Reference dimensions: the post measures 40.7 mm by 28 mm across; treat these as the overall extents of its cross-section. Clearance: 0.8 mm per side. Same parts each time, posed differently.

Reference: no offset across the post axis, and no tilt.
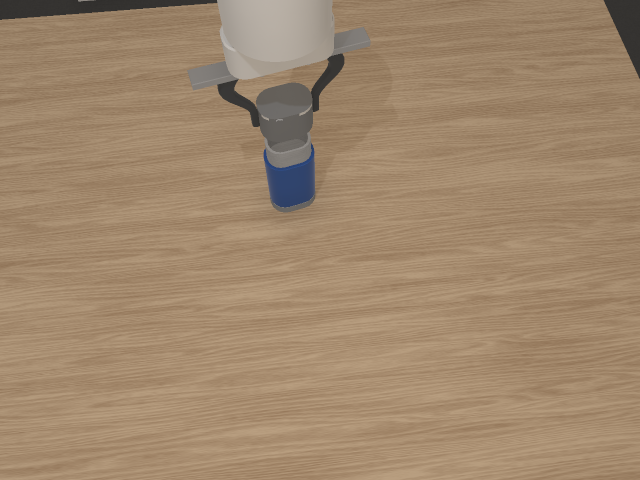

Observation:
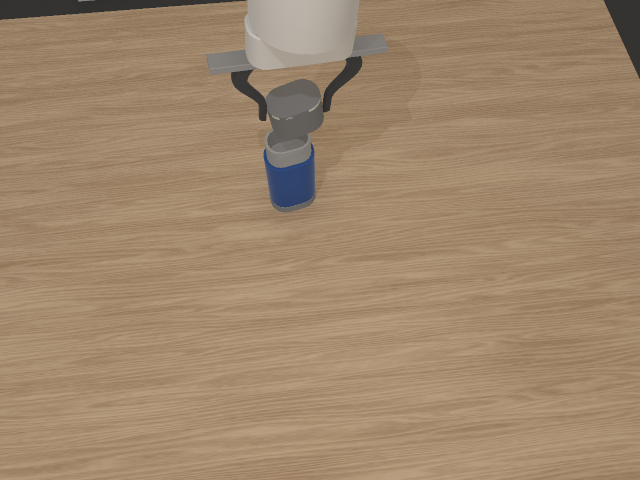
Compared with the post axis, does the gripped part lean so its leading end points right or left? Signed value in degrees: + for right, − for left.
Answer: 5
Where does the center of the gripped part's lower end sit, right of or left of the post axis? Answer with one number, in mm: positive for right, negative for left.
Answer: 9.8
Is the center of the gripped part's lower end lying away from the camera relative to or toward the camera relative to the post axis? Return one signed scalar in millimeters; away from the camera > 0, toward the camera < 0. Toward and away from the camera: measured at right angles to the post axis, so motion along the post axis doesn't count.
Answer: 4.4
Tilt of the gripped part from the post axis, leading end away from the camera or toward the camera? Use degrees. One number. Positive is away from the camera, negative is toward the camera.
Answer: 2
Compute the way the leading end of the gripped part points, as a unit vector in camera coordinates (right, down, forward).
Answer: [0.09, 0.39, 0.91]
